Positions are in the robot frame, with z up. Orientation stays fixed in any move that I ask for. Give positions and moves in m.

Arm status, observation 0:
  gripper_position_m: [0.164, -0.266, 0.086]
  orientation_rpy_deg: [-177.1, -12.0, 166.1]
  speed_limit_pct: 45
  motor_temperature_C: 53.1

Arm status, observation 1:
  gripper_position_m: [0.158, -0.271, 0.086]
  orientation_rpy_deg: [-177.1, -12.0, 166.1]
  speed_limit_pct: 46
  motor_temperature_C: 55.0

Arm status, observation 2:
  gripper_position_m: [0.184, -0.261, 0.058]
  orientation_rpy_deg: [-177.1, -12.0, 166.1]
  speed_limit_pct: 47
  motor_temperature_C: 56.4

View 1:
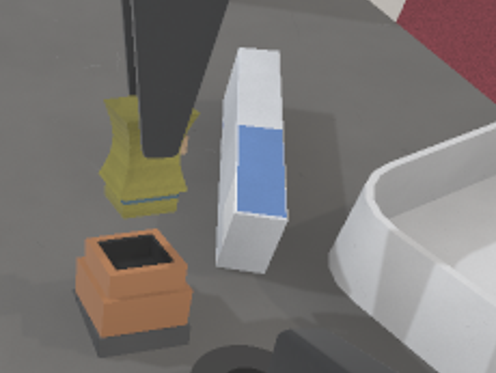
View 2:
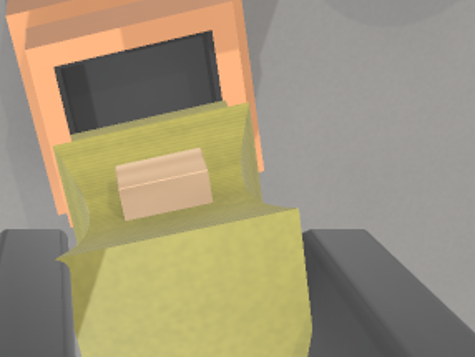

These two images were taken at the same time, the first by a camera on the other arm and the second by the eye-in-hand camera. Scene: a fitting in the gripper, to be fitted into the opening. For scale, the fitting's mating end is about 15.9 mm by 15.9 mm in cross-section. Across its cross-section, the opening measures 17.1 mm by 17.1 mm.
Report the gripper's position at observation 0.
[0.164, -0.266, 0.086]

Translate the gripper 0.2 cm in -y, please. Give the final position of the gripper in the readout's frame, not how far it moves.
[0.184, -0.263, 0.058]
